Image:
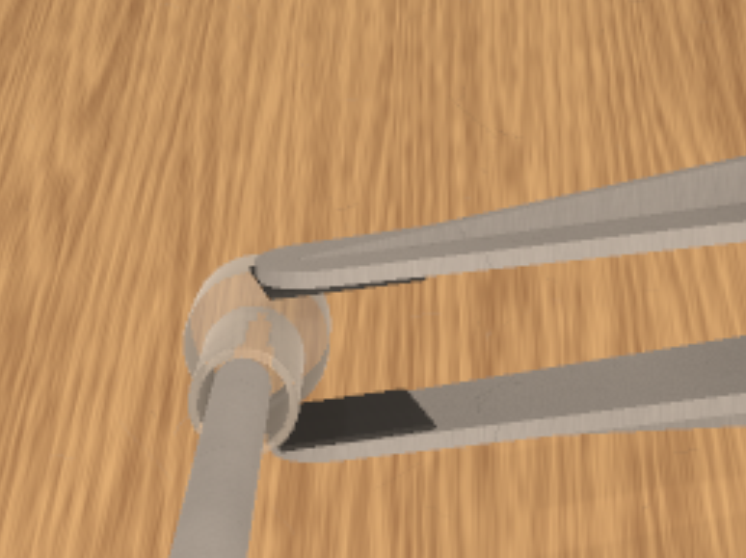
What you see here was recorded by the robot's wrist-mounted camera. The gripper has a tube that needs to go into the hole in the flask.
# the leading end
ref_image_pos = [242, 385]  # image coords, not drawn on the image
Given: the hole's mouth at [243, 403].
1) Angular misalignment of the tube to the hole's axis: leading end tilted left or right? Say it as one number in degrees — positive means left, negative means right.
+1
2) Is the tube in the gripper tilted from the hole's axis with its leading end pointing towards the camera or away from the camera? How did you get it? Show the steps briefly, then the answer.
If it were straight, the tube would be seen about 17° from end-on
It's seen about 20° from end-on
Its rear end leans 20 - 17 = 3° away from the camera, so its leading end points towards the camera
So: Towards
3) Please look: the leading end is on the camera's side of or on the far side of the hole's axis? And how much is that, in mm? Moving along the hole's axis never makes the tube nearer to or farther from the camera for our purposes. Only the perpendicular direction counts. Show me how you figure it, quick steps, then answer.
Leading end at [242, 385], hole at [243, 403]
Gap along the axis ≈ 5.8 mm
Pushed straight in, it lands at [244, 376]
Its miss has a component of 27.3 px towards the camera
Scale that way ≈ 5.58 px/mm
Offset = 27.3 / 5.58 = 4.9 mm
So: Camera's side, 4.9 mm
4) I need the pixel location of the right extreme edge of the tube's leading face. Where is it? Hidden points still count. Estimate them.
[270, 392]
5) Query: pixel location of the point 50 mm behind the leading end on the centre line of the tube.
[218, 504]
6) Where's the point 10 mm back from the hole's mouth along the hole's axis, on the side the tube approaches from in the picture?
[239, 421]
